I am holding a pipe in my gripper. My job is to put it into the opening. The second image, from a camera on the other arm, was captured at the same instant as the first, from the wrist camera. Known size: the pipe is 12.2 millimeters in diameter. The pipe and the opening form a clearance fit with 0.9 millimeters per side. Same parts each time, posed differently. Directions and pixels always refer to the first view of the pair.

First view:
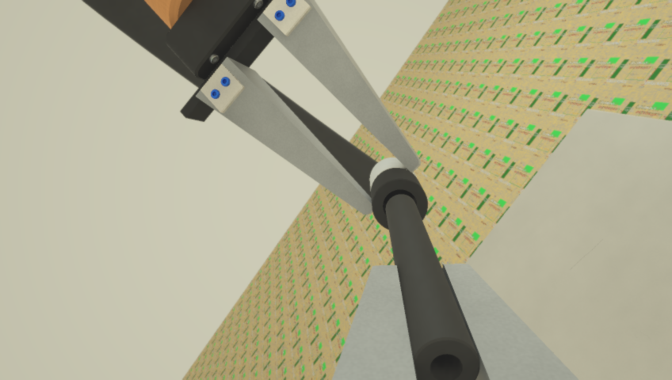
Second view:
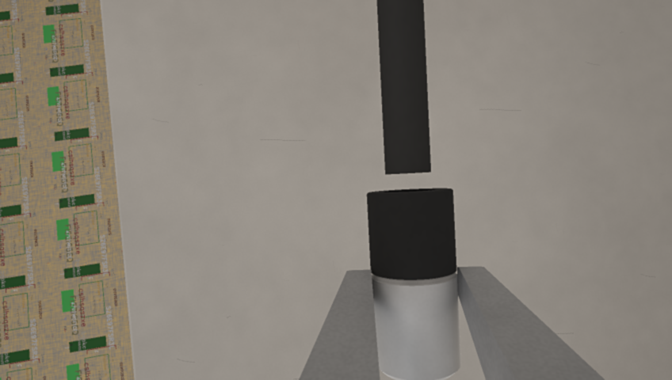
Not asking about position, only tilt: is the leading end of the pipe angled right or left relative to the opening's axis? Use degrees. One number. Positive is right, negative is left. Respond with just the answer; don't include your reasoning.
0
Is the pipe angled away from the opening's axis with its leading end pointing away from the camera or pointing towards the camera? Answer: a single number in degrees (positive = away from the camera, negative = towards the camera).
0
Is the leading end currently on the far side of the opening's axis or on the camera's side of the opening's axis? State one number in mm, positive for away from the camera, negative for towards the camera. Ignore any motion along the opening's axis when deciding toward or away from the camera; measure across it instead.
-0.1
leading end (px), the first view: [401, 209]
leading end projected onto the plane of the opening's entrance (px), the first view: [400, 205]

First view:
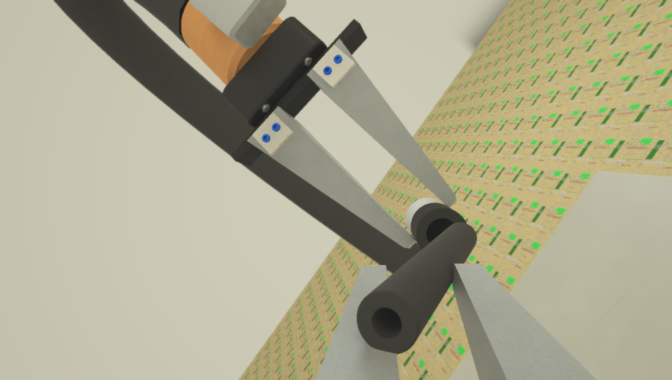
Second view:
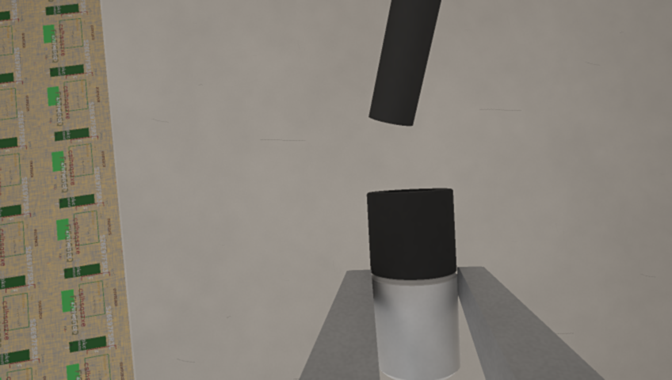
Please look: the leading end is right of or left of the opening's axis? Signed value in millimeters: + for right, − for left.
+3.6
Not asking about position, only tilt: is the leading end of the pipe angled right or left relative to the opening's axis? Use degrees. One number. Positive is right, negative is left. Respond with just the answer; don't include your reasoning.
+20
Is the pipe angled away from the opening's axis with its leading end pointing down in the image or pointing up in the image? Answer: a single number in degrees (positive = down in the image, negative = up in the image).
0
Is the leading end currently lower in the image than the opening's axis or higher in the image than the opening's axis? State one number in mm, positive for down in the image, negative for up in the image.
-1.9
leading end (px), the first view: [460, 237]
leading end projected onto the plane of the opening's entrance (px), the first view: [451, 229]

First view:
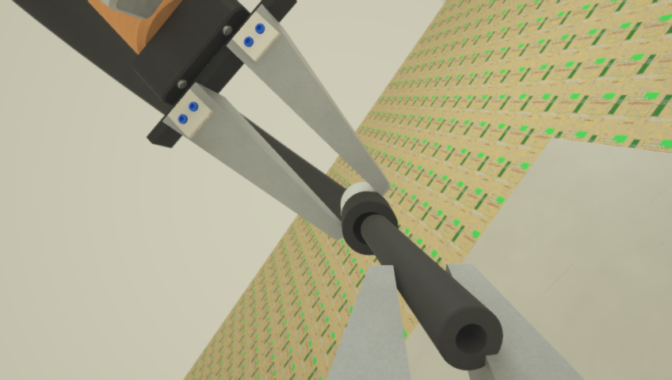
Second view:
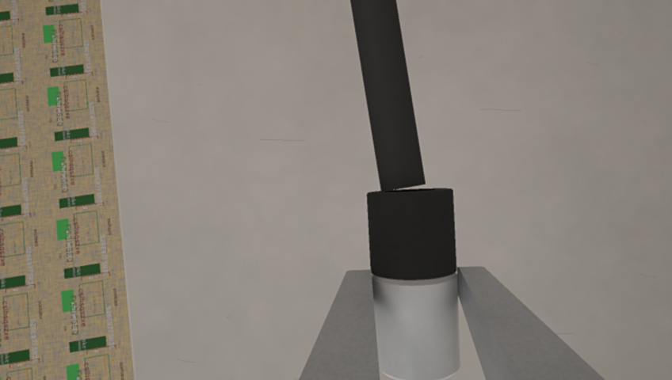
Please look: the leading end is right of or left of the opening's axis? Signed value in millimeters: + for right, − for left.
+2.0
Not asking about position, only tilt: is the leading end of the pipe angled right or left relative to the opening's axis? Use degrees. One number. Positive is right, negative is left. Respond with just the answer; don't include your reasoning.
-6
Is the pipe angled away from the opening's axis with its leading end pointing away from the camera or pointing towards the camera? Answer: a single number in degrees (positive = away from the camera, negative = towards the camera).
+2
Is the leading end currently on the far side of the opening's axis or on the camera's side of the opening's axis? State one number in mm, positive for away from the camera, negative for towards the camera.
+0.7
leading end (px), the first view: [375, 229]
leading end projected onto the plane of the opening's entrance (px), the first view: [375, 228]

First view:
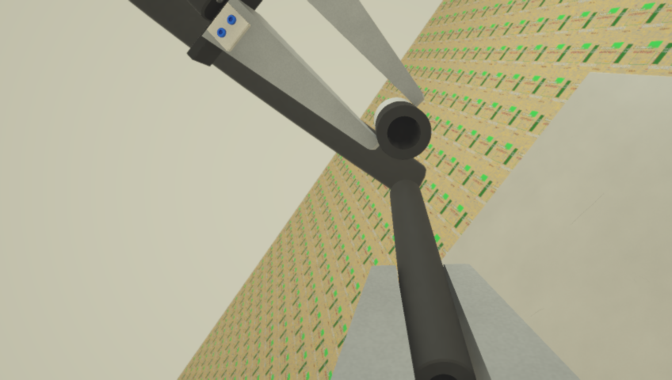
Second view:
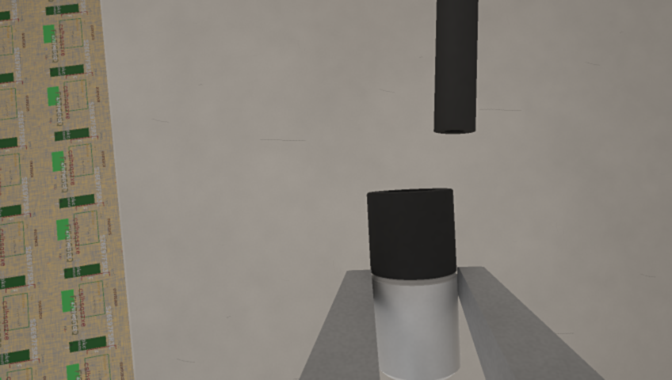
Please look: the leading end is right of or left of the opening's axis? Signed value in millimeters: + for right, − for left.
-0.1
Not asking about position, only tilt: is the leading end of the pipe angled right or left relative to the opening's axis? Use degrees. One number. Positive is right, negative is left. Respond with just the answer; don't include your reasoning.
+1
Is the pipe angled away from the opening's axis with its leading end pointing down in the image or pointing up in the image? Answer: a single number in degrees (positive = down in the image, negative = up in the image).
-5
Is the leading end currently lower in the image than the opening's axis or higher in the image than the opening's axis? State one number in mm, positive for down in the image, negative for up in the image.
+21.7
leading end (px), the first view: [405, 194]
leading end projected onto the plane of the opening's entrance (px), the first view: [401, 183]
